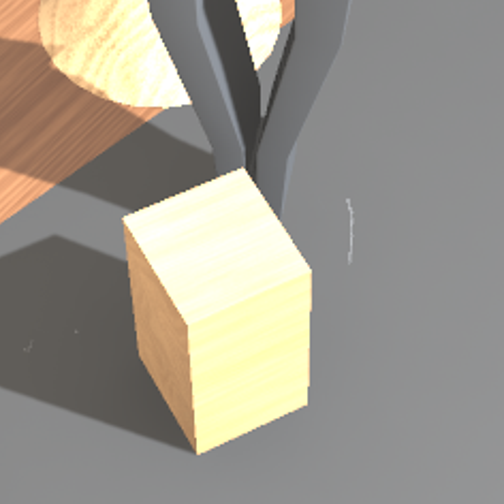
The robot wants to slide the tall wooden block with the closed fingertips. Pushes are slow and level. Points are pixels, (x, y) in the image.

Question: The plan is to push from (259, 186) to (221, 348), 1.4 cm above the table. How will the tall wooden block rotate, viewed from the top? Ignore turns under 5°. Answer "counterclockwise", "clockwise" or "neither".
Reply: clockwise
